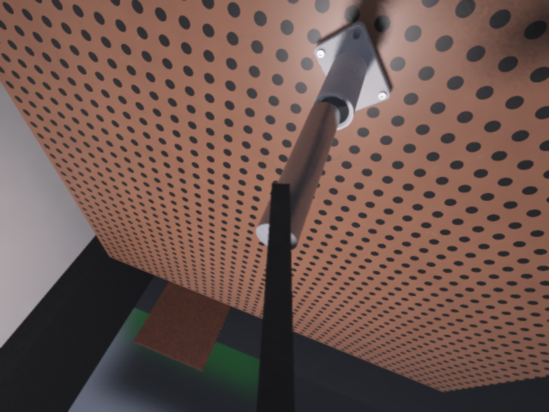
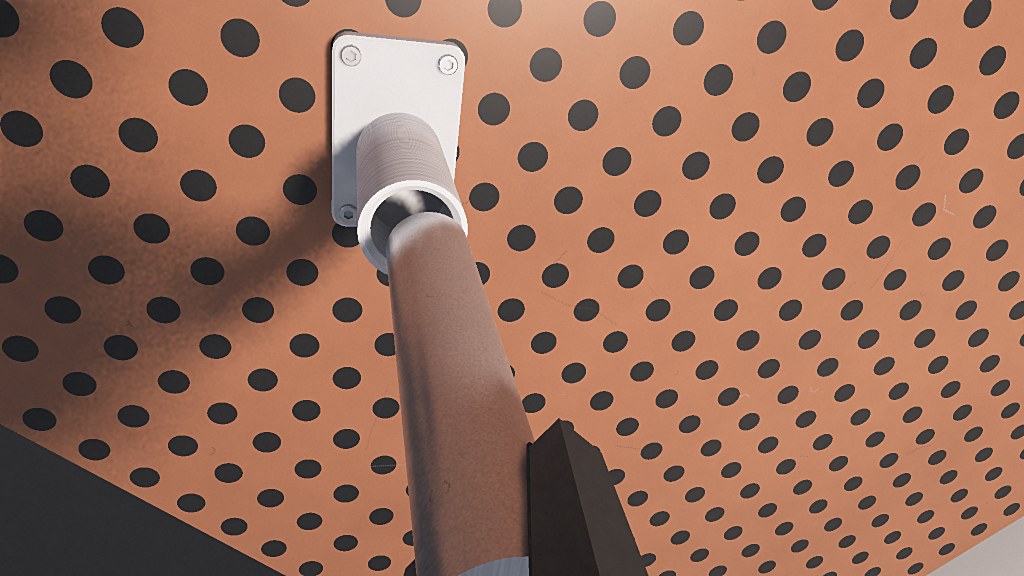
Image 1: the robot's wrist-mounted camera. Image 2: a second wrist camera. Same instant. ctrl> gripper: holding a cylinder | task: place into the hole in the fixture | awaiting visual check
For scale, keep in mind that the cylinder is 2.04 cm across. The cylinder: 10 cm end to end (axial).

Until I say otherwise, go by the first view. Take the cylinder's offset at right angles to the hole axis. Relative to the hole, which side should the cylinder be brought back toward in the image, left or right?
Right

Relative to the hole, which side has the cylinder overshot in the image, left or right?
Left

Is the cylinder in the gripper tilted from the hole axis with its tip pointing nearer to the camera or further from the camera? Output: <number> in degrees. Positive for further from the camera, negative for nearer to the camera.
0
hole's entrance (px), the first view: (332, 112)
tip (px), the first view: (324, 116)
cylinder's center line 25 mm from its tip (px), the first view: (315, 139)
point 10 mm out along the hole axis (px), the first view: (329, 121)
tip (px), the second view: (427, 250)
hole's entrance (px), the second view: (413, 231)
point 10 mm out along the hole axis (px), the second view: (416, 249)
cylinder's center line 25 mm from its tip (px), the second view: (438, 301)
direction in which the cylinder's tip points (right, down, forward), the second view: [-0.20, -0.49, 0.85]
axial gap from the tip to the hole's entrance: 5.4 mm
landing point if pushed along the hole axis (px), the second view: (425, 240)
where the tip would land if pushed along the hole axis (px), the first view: (326, 111)

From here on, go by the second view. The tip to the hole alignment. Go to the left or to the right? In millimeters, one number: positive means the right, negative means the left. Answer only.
-2.6

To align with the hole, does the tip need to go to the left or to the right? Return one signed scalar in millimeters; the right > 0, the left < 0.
-2.6
